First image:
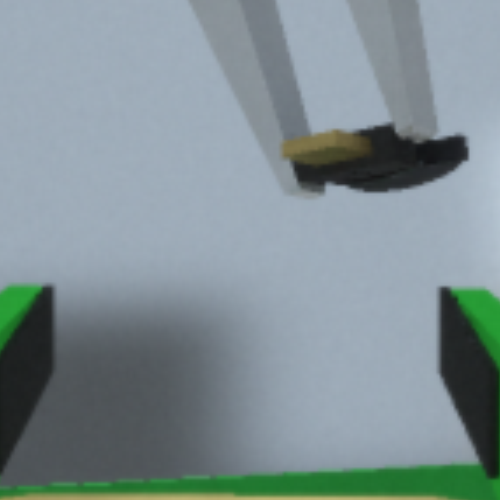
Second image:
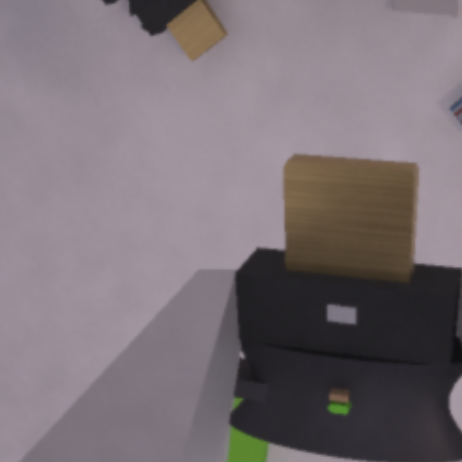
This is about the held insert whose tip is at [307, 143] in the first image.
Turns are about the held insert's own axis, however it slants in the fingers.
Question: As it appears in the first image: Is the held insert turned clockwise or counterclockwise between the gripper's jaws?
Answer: Clockwise
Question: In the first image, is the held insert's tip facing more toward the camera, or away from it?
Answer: Toward
